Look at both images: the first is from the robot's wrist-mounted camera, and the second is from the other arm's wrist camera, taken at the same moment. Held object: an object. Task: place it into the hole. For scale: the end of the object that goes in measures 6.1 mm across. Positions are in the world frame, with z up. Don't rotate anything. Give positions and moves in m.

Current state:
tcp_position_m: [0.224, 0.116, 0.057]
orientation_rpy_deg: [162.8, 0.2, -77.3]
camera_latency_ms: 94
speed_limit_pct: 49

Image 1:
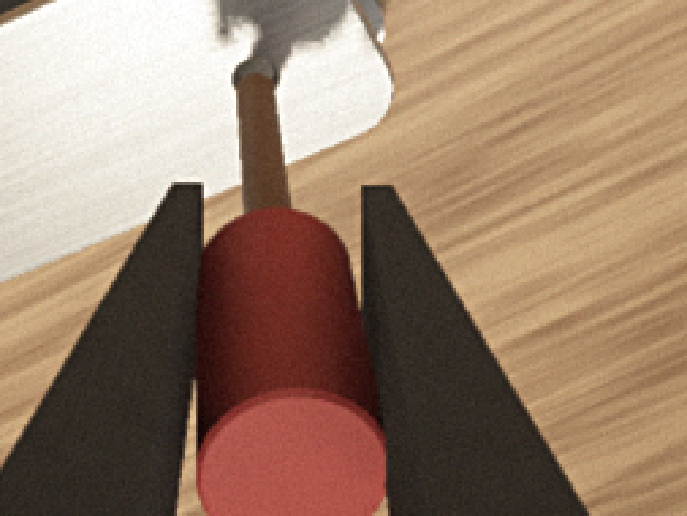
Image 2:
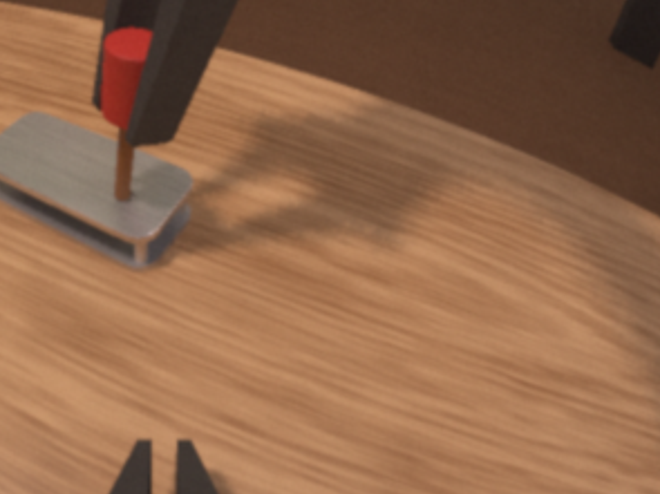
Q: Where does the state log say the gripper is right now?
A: [0.224, 0.116, 0.057]
